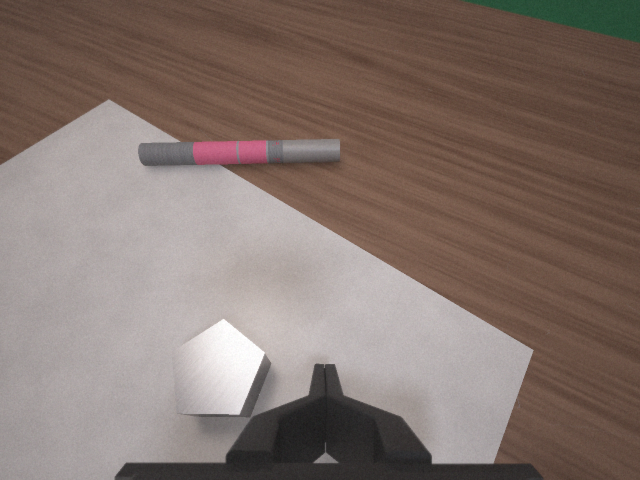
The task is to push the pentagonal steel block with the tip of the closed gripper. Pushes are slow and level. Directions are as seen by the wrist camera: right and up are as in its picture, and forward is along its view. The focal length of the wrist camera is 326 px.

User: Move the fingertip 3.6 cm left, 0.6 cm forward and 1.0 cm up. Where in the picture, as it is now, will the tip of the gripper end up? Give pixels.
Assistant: (250, 362)

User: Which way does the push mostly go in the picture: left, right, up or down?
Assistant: left

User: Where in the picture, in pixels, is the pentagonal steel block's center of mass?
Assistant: (222, 372)

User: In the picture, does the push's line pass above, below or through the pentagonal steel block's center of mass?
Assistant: Above it

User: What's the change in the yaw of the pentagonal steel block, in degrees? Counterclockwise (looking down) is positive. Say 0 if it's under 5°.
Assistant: 13
